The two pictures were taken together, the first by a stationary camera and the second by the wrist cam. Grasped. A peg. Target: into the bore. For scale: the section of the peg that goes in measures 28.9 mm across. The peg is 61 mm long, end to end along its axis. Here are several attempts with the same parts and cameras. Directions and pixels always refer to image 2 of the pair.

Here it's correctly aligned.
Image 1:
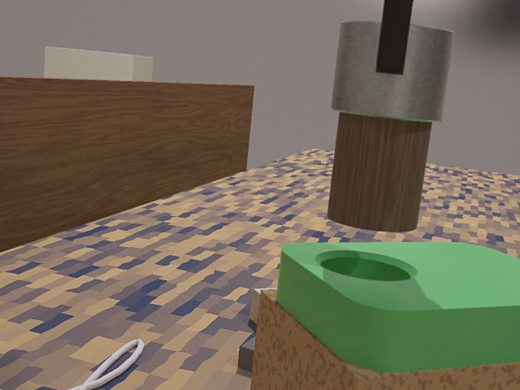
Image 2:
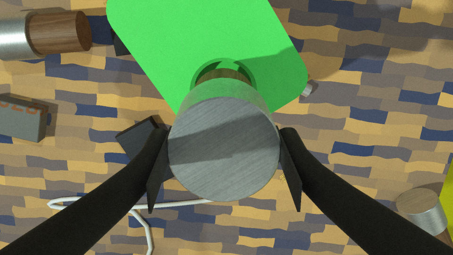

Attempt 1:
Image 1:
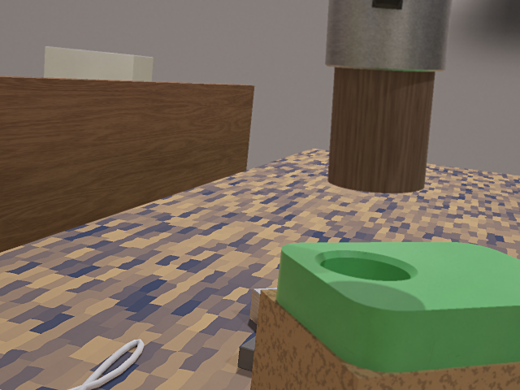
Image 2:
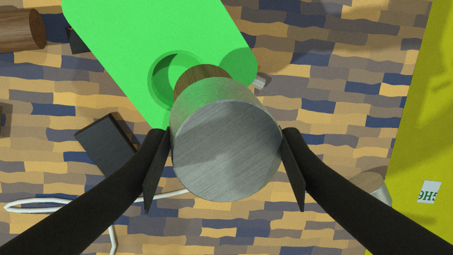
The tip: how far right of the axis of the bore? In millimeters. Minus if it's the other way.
+12
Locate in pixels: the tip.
(205, 95)
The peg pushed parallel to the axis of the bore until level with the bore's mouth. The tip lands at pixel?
(201, 82)
